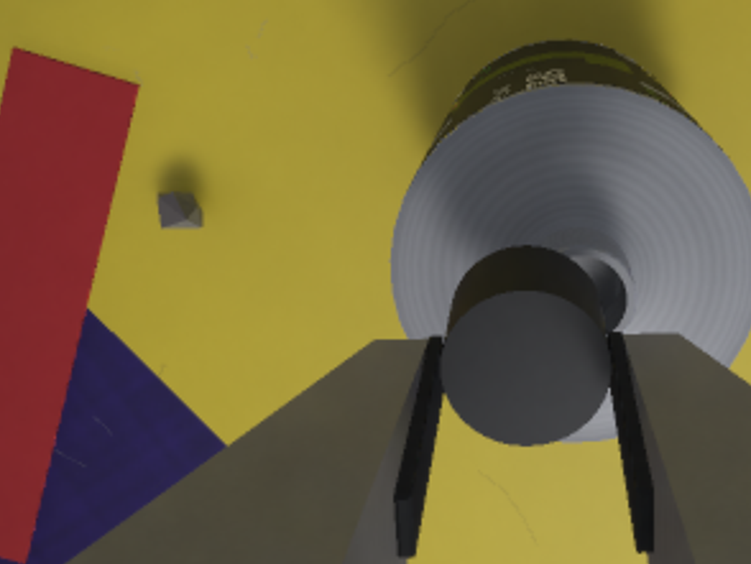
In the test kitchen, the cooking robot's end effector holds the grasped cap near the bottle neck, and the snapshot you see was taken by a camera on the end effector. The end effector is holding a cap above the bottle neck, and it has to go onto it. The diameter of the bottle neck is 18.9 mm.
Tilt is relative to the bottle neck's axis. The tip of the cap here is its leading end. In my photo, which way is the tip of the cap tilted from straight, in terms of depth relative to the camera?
Toward the camera
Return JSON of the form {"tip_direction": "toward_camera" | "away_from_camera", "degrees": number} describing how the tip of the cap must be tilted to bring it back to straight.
{"tip_direction": "away_from_camera", "degrees": 3}
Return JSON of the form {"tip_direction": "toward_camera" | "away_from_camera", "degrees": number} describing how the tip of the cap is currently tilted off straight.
{"tip_direction": "toward_camera", "degrees": 3}
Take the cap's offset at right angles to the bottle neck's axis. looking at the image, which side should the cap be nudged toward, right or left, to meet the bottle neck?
right
